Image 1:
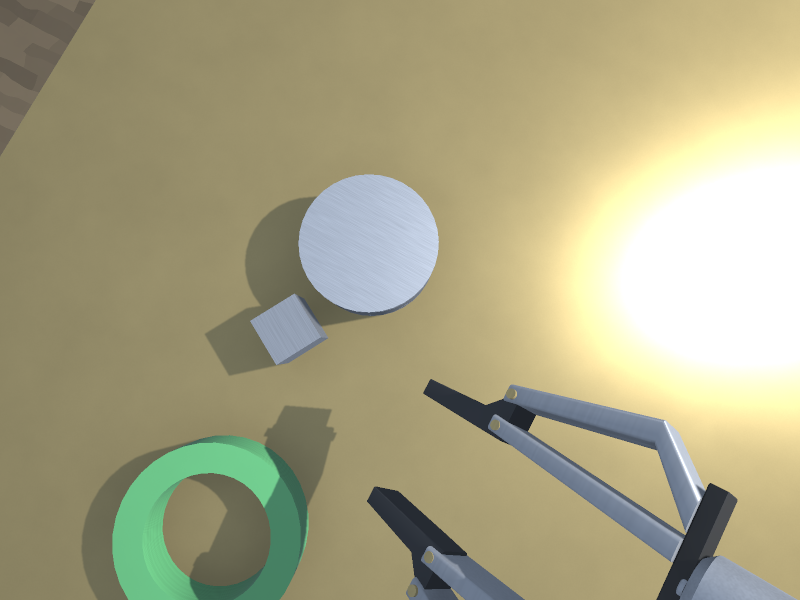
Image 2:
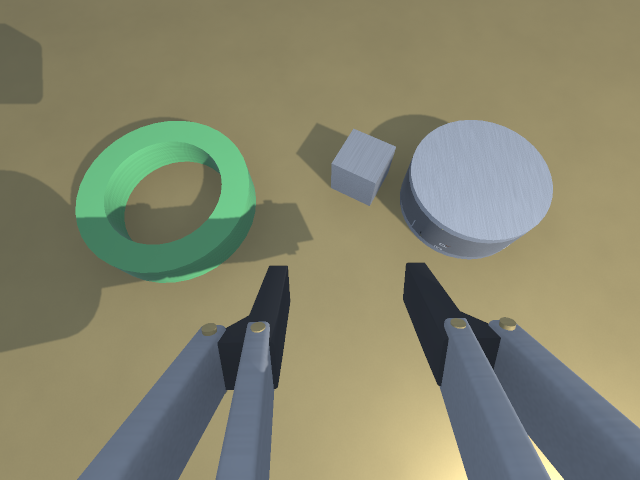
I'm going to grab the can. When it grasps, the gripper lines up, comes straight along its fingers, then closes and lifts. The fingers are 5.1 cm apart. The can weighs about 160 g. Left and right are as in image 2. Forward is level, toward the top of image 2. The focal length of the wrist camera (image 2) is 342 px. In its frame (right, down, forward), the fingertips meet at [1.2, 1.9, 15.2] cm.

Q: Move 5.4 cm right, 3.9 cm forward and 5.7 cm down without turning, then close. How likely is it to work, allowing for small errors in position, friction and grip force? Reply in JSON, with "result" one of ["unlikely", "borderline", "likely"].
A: {"result": "unlikely"}
